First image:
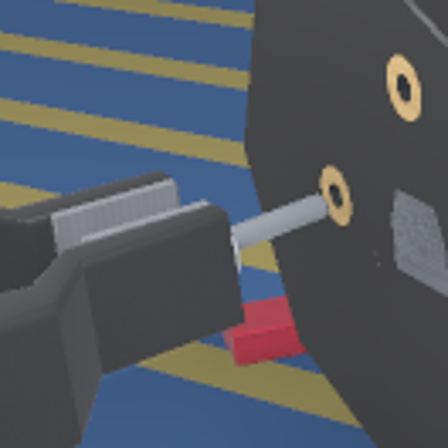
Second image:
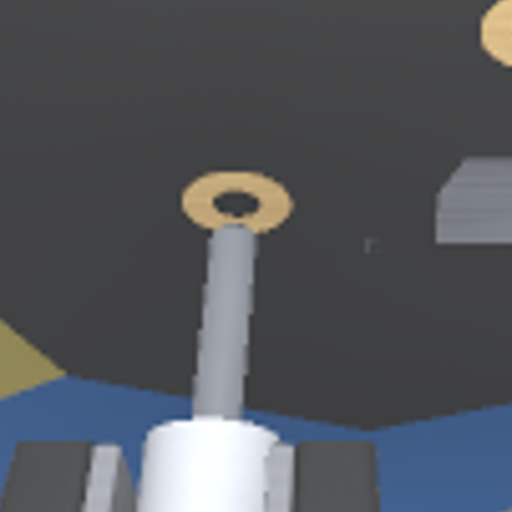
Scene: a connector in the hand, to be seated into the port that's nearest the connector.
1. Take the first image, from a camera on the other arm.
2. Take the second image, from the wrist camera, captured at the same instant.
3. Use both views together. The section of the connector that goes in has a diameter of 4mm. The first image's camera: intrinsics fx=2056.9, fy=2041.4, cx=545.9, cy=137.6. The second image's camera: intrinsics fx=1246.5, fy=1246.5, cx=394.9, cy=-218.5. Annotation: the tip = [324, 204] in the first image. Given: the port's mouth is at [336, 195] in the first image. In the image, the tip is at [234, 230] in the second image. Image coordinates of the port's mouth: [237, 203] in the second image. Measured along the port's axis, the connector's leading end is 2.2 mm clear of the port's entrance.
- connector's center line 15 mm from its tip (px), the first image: [241, 236]
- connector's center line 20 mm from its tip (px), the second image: [211, 469]
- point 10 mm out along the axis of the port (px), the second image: [226, 307]

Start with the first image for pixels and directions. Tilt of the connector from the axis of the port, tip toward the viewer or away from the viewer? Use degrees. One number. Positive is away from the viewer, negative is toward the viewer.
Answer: -2
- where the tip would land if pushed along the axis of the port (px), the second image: [237, 208]
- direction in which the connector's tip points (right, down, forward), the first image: [0.82, -0.32, 0.47]
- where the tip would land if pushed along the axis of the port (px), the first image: [336, 200]
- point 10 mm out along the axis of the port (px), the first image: [280, 211]
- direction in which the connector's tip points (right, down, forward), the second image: [0.00, -0.70, 0.71]
